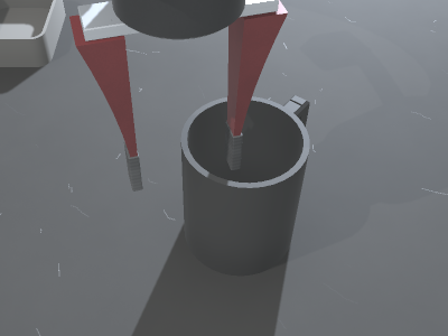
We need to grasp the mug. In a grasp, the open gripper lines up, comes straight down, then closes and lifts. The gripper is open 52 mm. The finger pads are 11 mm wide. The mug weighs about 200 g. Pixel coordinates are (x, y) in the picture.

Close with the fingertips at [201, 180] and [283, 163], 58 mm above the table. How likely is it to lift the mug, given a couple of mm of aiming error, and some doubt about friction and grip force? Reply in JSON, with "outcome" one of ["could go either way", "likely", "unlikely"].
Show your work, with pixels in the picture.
Way in: a finger hits the mug at [293, 120].
Answer: {"outcome": "unlikely"}
